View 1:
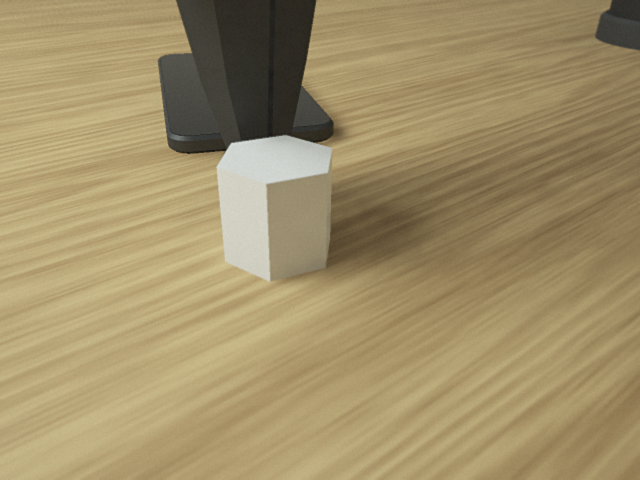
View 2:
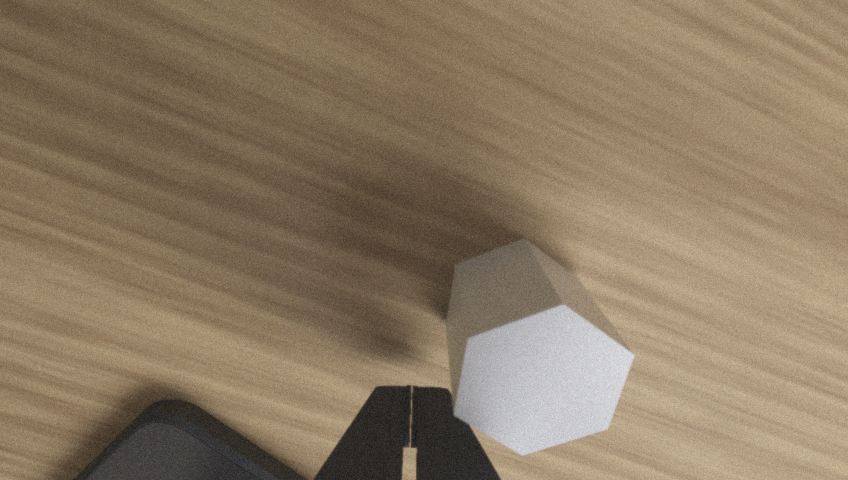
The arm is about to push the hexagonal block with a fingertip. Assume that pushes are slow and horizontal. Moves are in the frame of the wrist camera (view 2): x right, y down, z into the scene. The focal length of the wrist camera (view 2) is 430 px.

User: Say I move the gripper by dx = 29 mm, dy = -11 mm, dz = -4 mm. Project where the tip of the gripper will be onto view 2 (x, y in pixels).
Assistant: (527, 355)

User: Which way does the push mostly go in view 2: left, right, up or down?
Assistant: right

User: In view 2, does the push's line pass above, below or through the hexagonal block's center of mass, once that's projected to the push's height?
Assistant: Below it

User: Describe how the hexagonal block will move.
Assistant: It slides, and turns counterclockwise by about 35° (seen from above).
